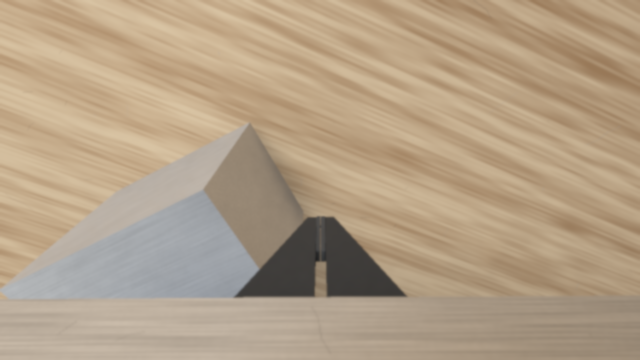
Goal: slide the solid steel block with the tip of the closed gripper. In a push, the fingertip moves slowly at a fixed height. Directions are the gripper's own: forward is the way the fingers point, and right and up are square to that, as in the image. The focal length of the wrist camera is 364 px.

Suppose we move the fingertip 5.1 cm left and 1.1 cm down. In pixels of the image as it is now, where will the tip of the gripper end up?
(170, 250)

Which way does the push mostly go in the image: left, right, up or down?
left

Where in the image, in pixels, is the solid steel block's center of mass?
(186, 241)

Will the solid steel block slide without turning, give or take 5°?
No.
